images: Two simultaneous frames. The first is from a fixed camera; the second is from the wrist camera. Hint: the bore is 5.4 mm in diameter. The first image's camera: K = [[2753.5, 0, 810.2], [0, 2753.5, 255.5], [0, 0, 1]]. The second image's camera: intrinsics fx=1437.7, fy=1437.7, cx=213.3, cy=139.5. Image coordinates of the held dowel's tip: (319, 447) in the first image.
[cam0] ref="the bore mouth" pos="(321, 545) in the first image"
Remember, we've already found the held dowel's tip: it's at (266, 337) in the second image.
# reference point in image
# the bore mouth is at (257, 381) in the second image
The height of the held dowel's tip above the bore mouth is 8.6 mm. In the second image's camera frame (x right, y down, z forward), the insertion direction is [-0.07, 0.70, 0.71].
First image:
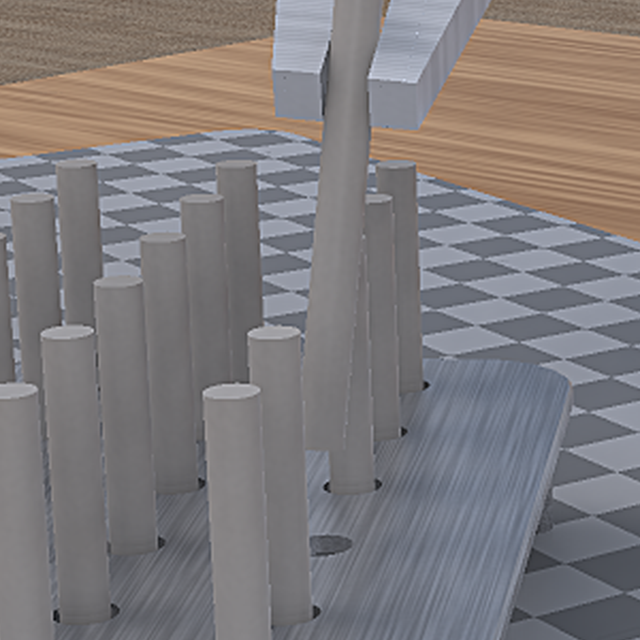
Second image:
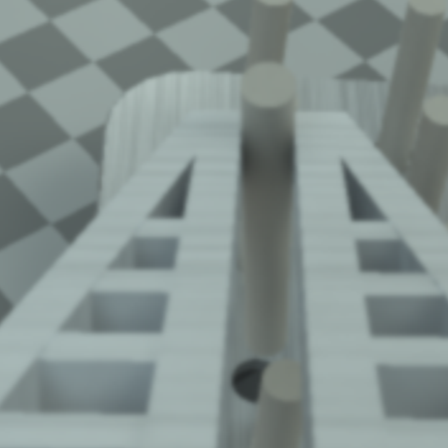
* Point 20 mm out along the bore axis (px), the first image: (312, 323)
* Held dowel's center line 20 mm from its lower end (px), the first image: (339, 218)
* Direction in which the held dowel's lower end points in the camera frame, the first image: [-0.10, 0.99, 0.06]
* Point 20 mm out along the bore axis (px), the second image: (278, 254)
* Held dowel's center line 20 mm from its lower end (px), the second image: (267, 231)
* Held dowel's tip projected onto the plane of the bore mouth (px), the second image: (257, 388)
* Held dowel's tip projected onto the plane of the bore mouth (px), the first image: (323, 541)
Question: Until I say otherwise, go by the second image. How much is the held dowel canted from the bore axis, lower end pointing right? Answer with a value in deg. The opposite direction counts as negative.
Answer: 4
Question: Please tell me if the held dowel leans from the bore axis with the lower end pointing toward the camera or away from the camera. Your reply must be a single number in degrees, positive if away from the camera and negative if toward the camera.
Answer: 11
